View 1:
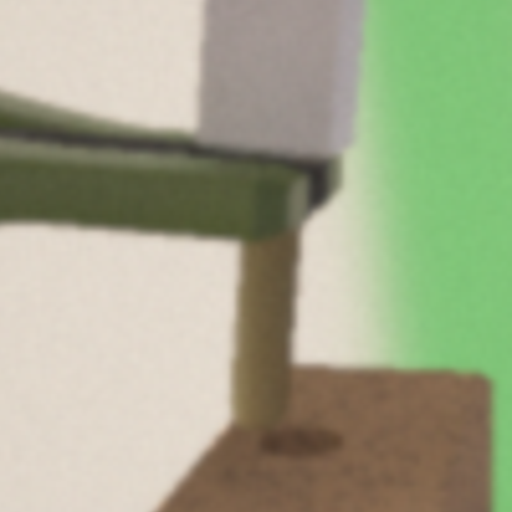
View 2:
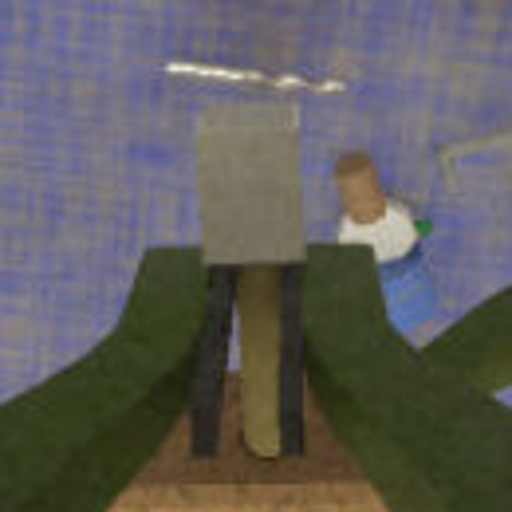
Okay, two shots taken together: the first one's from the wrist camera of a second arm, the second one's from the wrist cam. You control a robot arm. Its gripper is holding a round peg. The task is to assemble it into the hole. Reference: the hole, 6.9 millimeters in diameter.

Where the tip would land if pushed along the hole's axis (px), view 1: (257, 440)
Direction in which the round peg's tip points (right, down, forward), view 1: [-0.09, 0.98, 0.18]
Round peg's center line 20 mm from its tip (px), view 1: (275, 183)
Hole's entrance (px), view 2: (267, 438)

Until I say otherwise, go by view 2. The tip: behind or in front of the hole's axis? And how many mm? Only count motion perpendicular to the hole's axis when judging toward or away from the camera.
In front, 3.5 mm
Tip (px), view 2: (269, 453)
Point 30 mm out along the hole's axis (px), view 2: (260, 182)
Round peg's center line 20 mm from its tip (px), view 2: (258, 272)
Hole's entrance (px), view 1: (301, 441)

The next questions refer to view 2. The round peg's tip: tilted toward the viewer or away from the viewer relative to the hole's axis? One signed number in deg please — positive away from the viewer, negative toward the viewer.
-5

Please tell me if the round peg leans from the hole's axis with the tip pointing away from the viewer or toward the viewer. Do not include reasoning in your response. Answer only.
Toward
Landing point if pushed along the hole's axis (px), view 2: (269, 460)
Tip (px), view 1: (257, 429)
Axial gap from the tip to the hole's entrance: 1.0 mm

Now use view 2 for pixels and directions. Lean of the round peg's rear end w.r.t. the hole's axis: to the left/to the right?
Left
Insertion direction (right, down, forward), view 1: [0.01, 0.98, 0.20]
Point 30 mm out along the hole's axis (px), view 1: (292, 64)

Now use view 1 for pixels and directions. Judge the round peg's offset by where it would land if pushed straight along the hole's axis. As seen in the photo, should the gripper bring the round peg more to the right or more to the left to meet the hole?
It should bring it more to the right.
